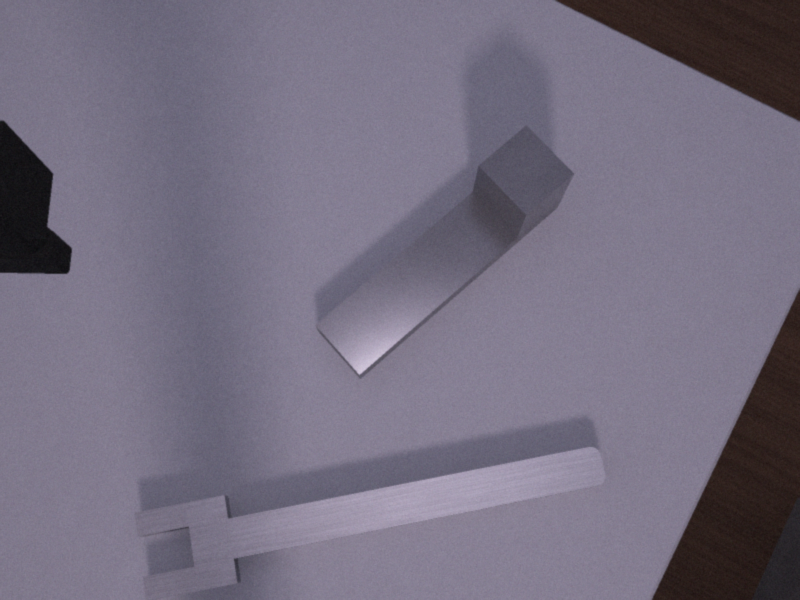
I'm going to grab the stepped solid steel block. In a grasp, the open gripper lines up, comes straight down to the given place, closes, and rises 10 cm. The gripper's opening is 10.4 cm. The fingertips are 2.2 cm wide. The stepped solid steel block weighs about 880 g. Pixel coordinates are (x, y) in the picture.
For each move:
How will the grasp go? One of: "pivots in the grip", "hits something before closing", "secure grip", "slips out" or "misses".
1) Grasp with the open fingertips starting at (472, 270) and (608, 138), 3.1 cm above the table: secure grip
